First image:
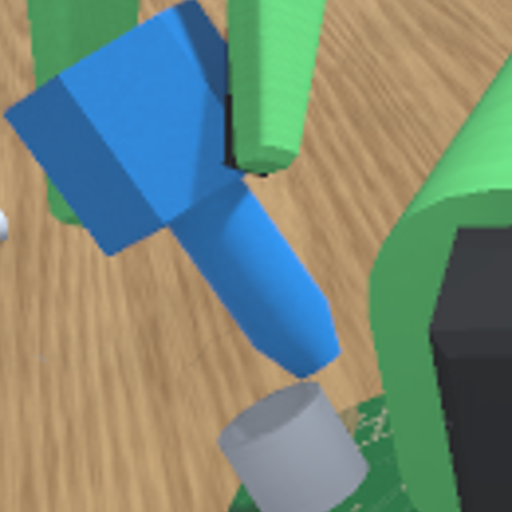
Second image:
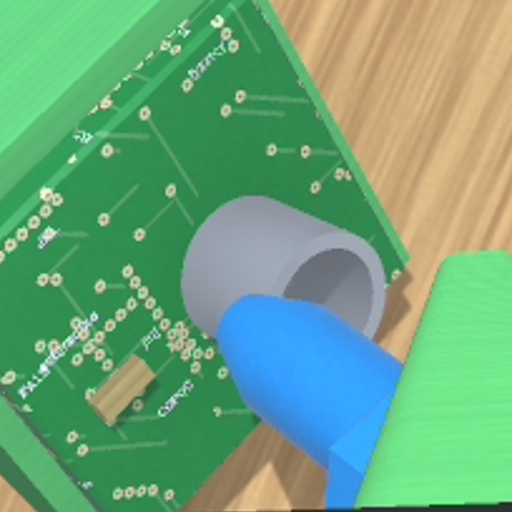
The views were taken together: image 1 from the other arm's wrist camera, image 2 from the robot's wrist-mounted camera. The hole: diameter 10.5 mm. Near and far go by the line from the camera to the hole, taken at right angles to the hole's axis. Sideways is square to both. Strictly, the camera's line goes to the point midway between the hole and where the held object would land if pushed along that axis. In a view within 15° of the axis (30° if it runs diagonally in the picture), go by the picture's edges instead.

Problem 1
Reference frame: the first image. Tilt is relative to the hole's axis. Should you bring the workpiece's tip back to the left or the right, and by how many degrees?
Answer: The left, 4°
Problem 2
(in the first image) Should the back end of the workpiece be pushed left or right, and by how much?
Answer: Right, 4°
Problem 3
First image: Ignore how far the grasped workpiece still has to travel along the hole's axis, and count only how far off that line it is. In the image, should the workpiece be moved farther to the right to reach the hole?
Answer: No
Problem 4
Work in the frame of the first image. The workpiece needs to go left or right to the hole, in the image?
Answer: Left
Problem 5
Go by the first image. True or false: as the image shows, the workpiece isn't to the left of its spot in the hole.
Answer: True
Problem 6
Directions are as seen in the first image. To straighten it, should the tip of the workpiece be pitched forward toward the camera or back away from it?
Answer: The tip should be pitched back away from the camera.
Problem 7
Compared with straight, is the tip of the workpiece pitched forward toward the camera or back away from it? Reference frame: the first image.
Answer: The tip is pitched forward toward the camera.
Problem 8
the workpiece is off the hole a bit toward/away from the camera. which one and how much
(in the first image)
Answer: away, 4.3 mm
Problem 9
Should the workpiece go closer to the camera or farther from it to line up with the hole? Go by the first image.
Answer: Closer
